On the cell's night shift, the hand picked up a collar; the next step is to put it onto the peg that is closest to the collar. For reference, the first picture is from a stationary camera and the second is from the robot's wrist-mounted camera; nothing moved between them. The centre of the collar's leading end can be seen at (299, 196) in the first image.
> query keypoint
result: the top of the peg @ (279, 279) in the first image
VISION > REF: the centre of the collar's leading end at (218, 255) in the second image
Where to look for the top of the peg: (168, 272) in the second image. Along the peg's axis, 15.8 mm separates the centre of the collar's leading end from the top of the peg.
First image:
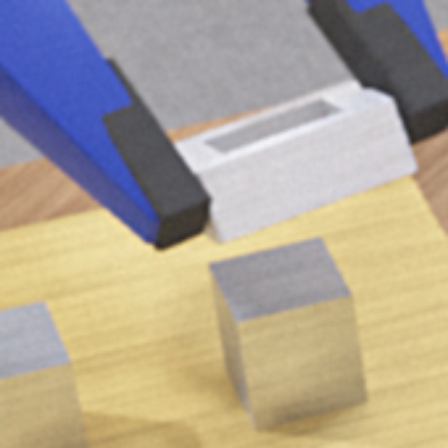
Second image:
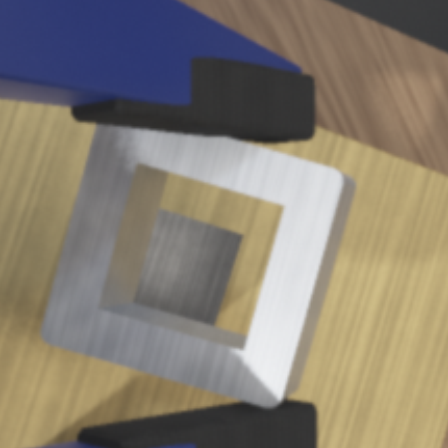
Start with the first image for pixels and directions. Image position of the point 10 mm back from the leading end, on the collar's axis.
(275, 131)

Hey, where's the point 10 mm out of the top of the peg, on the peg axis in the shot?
(270, 222)

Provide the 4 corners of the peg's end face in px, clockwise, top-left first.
(207, 262), (321, 236), (353, 295), (237, 323)

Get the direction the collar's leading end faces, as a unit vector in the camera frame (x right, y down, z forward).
[0.28, 0.90, 0.32]

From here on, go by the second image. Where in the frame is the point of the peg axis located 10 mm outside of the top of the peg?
(174, 274)

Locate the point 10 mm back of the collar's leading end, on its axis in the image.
(193, 257)

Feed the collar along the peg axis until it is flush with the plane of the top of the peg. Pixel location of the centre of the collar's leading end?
(203, 254)

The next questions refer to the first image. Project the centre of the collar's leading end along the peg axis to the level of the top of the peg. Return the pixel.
(313, 286)

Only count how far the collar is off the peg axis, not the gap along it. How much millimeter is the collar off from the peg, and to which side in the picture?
4.7 mm to the right

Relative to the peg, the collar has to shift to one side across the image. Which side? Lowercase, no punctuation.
left

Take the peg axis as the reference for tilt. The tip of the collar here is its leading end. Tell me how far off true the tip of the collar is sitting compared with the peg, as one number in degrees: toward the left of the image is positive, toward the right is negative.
-11°

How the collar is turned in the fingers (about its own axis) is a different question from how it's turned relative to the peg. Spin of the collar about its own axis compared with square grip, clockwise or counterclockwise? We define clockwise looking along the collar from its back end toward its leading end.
Clockwise

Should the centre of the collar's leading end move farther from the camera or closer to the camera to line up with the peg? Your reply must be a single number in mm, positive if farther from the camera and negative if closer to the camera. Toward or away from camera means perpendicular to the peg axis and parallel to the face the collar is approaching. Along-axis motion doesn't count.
+3.2

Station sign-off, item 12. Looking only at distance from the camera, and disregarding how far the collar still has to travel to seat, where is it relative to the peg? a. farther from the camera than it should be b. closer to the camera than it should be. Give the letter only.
b

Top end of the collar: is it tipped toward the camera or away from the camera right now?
away

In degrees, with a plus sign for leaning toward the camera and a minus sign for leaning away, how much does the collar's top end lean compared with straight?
-22°

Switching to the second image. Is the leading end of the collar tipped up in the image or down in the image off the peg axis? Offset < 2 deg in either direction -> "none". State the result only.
none
